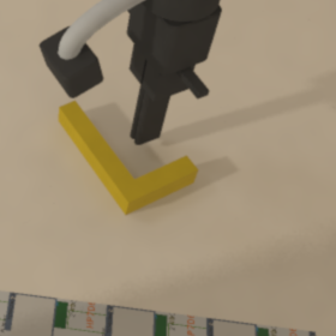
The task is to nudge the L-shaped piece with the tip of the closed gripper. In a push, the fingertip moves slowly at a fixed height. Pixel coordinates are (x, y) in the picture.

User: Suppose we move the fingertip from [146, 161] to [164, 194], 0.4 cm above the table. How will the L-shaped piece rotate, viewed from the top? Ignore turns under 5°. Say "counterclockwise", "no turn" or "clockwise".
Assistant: clockwise
